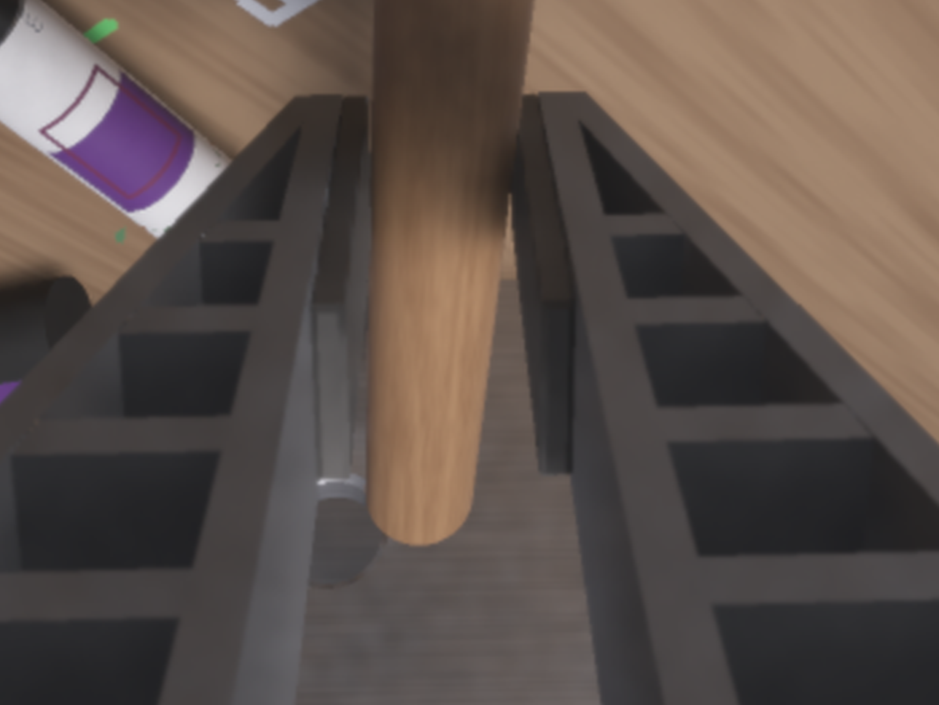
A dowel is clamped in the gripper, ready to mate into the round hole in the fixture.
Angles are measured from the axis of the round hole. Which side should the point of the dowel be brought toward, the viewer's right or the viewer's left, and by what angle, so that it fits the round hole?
The viewer's right, 4°
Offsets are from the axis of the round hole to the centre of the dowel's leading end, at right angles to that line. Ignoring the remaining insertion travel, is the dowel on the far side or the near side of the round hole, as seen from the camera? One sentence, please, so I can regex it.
It is on the near side.
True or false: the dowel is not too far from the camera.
True
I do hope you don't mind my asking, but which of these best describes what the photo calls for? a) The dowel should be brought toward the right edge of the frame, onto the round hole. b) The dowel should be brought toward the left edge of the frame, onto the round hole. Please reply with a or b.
b
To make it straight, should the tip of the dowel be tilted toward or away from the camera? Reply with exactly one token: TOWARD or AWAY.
AWAY
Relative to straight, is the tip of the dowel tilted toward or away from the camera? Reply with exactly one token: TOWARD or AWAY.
TOWARD
